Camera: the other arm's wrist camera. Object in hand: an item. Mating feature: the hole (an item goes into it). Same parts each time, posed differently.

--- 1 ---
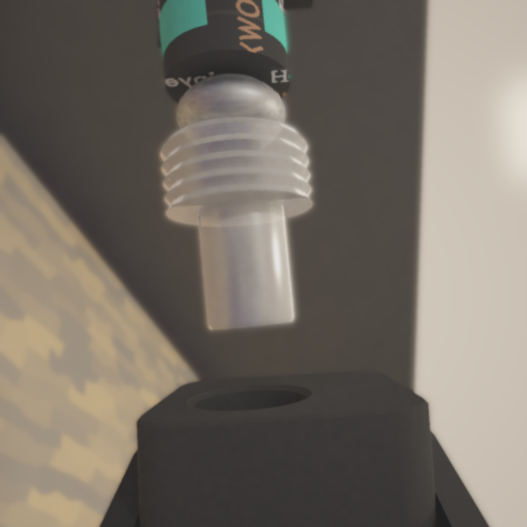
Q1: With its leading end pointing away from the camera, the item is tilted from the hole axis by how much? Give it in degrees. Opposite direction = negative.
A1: 0.6
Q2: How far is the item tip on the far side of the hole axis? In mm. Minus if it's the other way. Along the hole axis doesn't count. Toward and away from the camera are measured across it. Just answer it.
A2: 9.1
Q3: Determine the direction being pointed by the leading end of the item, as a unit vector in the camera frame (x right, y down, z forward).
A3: [0.10, 0.99, -0.03]

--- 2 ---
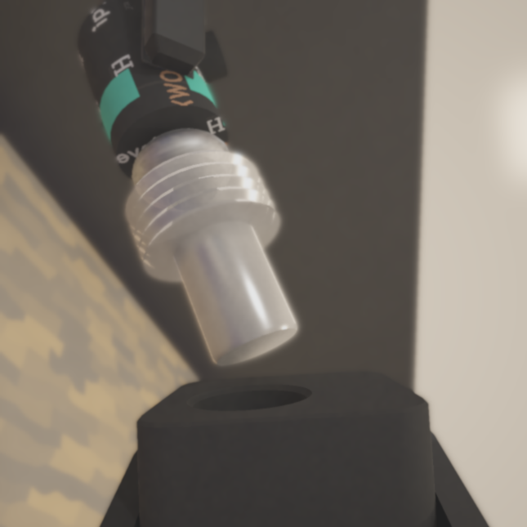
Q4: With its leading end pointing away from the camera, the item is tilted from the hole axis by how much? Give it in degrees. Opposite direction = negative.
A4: -17.1
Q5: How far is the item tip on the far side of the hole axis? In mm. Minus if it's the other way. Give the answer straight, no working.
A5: 5.4
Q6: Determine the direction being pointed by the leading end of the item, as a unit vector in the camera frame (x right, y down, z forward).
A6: [0.40, 0.87, -0.28]

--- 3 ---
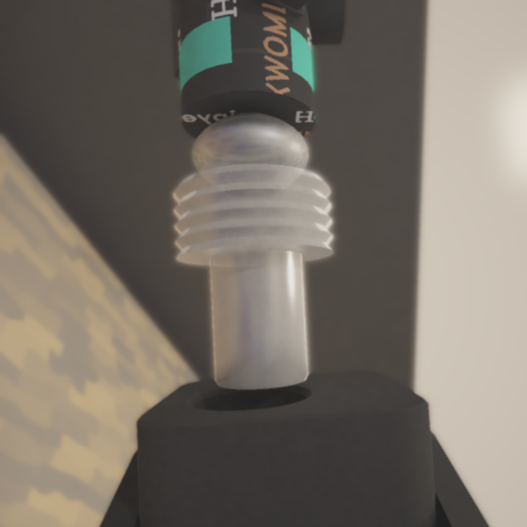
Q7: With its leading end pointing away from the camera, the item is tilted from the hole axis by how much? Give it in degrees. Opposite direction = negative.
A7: 0.0
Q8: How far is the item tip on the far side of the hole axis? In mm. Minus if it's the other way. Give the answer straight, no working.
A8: 4.0
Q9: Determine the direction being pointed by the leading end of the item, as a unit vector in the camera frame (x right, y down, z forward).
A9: [0.05, 1.00, -0.04]

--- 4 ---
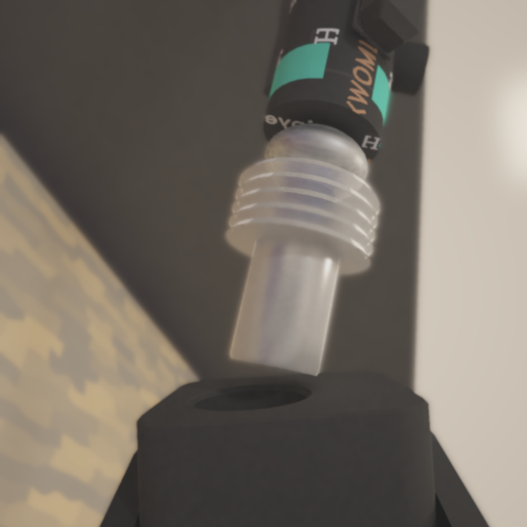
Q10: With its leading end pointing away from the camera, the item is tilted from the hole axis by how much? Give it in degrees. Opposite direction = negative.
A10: -8.0
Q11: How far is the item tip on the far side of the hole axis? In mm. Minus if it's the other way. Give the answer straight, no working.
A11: 4.9
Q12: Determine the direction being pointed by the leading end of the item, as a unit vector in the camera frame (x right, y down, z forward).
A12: [-0.20, 0.96, -0.20]

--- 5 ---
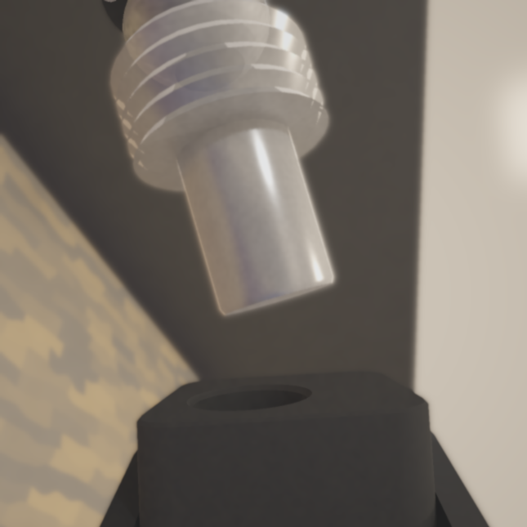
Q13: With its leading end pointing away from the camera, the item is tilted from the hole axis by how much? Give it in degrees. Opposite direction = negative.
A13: -1.7
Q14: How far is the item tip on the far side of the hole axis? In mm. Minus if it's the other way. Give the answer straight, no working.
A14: -12.0
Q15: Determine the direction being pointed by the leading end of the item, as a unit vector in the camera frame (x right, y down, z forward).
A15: [0.29, 0.96, -0.05]

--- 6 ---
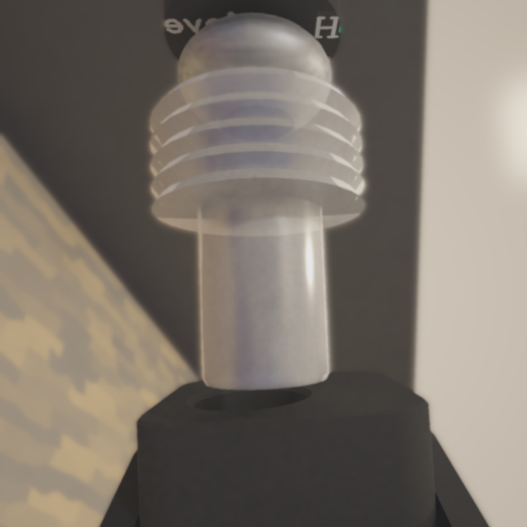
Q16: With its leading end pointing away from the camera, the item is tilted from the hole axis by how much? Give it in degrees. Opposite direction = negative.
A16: -1.5
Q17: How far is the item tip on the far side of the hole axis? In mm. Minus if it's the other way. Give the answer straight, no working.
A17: -14.9
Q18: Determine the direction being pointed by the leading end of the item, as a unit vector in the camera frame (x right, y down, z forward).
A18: [0.04, 1.00, -0.07]

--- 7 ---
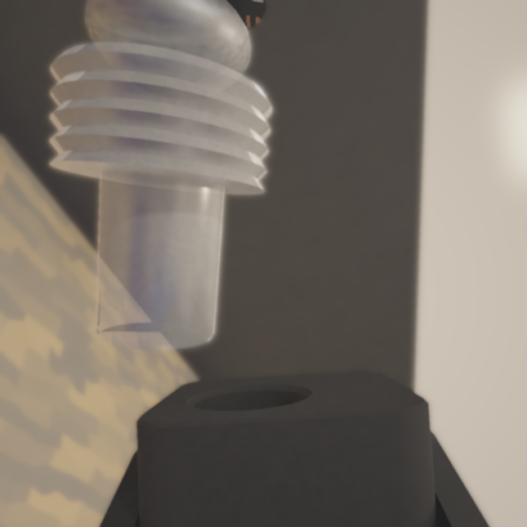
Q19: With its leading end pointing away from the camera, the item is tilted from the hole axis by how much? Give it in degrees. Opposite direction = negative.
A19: 12.2
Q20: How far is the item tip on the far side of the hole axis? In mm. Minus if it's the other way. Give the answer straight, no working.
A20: -5.8
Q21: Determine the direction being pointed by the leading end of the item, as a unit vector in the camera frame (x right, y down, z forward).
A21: [-0.10, 0.99, 0.14]

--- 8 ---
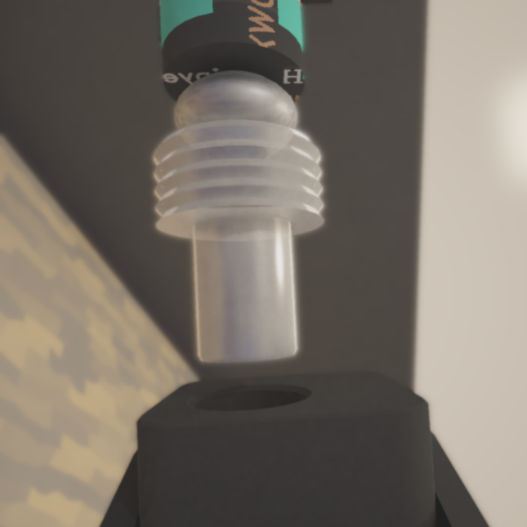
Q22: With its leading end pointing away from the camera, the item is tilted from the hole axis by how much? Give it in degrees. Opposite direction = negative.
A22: 0.0
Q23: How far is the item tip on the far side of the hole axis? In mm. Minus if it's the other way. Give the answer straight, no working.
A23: 0.0
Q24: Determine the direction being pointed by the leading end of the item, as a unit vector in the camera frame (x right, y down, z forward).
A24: [0.05, 1.00, -0.04]
